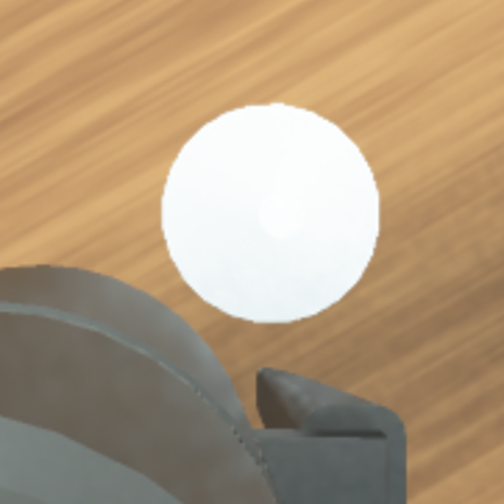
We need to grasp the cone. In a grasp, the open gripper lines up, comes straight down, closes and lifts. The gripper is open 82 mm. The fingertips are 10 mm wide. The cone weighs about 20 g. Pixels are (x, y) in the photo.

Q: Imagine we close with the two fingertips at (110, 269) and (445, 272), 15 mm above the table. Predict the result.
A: It slips out as the fingers close.
